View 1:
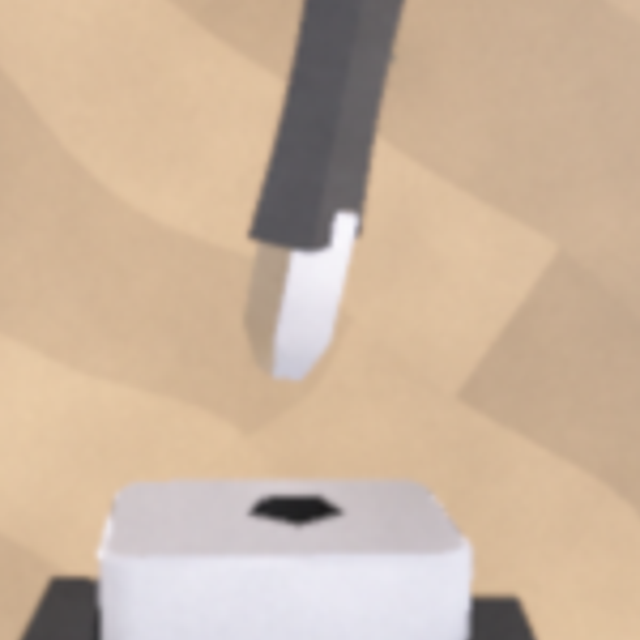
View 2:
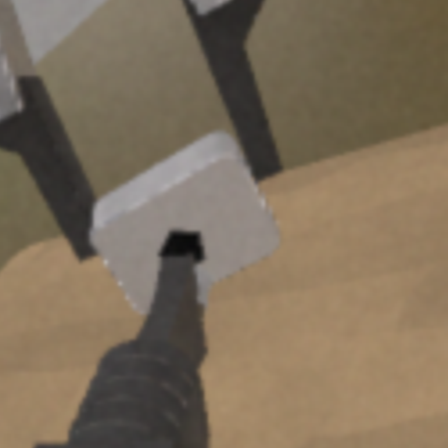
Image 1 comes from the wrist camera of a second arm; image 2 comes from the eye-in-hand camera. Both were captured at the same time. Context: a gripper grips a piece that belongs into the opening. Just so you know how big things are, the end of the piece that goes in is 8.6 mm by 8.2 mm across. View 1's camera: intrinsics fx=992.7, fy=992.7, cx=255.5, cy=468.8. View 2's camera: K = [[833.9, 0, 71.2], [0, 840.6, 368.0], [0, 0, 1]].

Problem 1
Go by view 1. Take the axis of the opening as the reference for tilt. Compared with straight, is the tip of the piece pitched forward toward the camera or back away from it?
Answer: The tip is pitched back away from the camera.
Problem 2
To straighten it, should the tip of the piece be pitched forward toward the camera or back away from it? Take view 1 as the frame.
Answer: The tip should be pitched forward toward the camera.
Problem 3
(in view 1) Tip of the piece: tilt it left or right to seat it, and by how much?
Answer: Right by 11°
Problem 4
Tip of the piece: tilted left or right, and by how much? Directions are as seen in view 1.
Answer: Left by 11°
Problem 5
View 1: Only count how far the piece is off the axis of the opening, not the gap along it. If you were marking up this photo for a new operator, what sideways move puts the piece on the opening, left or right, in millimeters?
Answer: Right, 2 mm
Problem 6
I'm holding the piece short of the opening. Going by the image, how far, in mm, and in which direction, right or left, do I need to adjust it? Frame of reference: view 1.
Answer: 2 mm, right
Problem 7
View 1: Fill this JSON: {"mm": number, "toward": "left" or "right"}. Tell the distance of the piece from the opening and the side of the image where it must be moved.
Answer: {"mm": 2, "toward": "right"}
